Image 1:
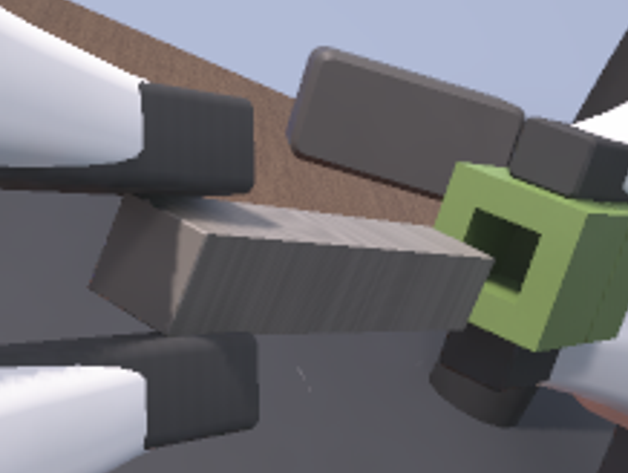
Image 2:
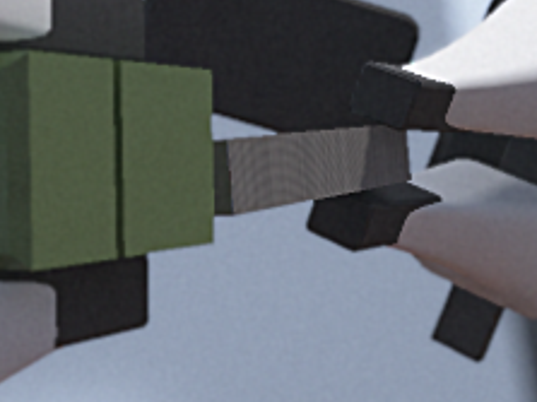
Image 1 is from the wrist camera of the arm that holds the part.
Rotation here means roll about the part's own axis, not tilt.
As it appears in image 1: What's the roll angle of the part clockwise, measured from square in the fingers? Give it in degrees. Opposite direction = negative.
26
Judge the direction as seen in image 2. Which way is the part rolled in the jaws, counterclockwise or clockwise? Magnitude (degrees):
26° counterclockwise
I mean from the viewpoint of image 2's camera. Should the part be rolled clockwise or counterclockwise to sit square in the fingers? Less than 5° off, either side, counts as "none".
Clockwise
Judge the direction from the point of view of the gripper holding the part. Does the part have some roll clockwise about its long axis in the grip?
Yes
